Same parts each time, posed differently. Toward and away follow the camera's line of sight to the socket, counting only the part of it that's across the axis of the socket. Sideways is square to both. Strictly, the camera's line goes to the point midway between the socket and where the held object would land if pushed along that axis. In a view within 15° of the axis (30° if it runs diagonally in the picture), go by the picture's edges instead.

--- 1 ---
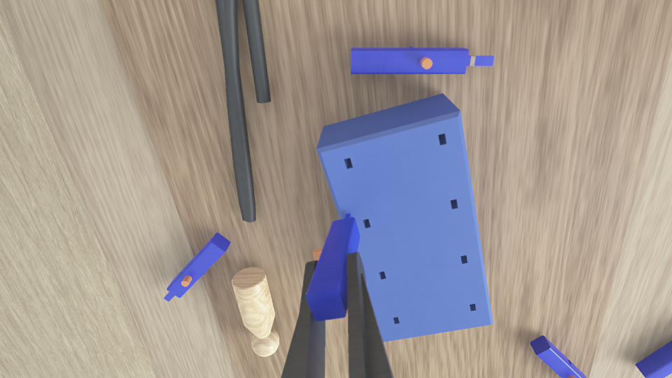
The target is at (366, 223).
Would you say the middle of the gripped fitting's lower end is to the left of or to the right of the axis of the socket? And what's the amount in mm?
Left, 7.1 mm
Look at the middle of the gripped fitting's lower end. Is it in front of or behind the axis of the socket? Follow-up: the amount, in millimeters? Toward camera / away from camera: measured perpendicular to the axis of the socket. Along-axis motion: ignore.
In front, 3.1 mm
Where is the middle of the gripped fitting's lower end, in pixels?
(349, 217)

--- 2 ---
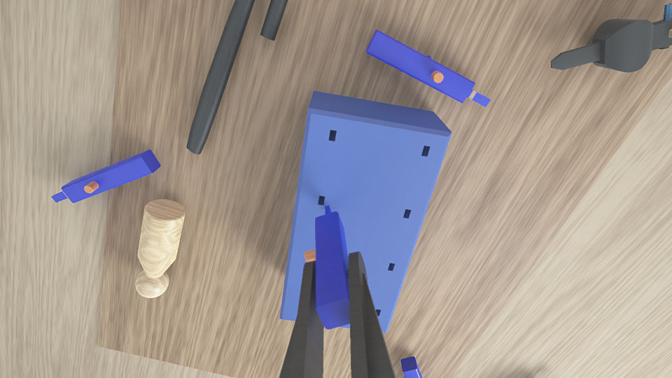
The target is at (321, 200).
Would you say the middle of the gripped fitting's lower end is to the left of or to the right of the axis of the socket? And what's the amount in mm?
Right, 3.1 mm
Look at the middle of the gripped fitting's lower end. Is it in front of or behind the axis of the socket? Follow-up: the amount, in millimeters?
Behind, 3.2 mm
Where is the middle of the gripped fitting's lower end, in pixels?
(328, 209)

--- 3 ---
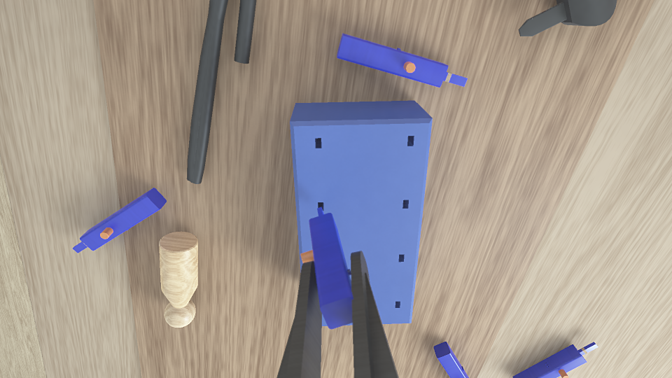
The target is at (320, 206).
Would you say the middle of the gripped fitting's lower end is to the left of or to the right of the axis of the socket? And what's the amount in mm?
Left, 0.1 mm
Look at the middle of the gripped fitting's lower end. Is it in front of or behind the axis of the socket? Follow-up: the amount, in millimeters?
In front, 0.2 mm
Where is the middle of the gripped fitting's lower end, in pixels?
(320, 211)

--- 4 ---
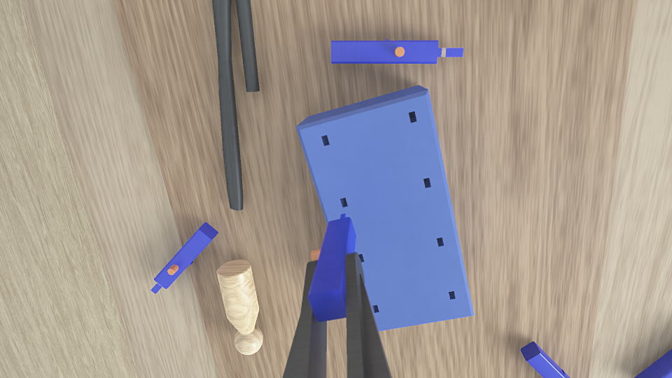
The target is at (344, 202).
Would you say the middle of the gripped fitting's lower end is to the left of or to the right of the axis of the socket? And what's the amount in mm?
Right, 1.3 mm
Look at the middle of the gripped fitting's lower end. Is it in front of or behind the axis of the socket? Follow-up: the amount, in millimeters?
Behind, 3.3 mm
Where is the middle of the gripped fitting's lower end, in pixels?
(344, 217)

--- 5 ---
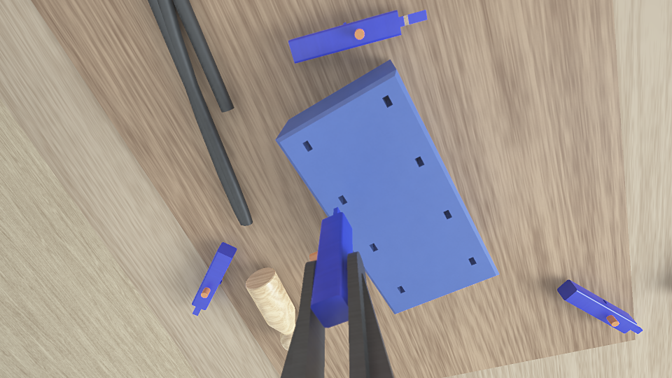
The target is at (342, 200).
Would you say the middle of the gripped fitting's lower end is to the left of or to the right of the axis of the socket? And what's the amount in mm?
Left, 1.6 mm
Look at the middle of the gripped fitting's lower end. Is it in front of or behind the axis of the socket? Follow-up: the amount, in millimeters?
Behind, 1.1 mm
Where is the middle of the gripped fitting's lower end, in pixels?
(337, 211)

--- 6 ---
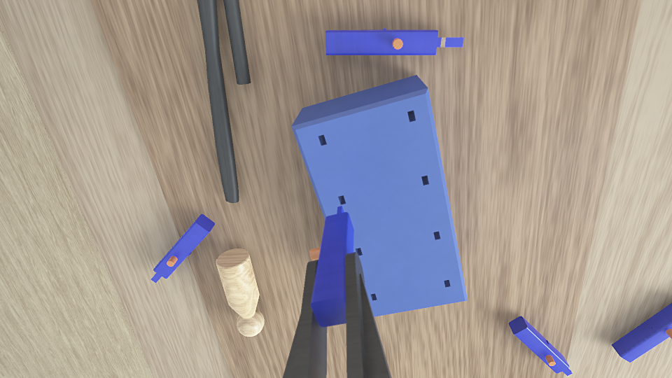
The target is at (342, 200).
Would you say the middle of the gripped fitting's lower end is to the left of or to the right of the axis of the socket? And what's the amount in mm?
0.0 mm
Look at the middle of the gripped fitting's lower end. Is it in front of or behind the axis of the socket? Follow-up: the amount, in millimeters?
0.0 mm
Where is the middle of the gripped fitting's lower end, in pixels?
(341, 209)

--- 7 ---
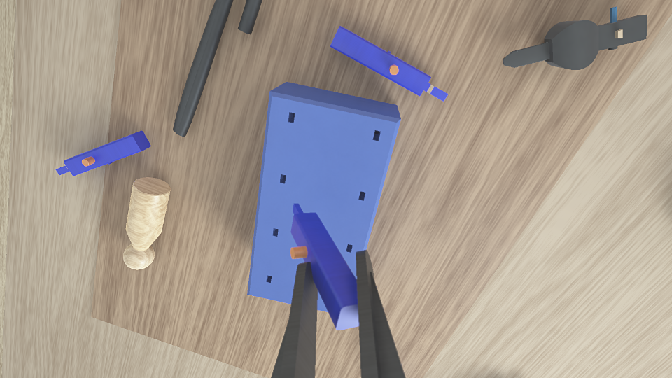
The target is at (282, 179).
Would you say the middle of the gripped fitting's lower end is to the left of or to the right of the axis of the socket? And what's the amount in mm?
Right, 10.0 mm
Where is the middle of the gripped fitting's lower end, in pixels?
(295, 207)

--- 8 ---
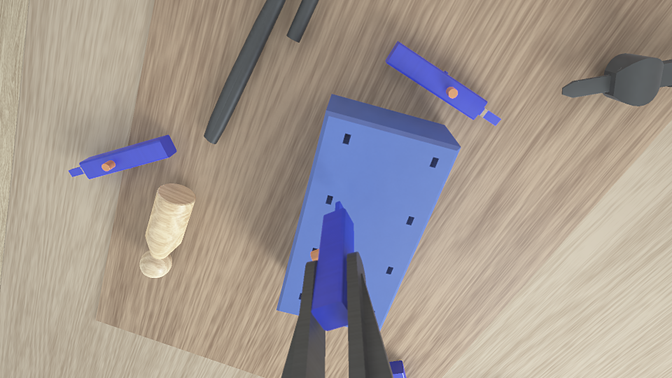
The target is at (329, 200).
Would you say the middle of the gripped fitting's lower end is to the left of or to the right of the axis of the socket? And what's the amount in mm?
Right, 4.4 mm
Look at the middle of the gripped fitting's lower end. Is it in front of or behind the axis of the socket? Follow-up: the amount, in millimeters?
In front, 1.6 mm
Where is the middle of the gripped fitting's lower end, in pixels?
(339, 204)
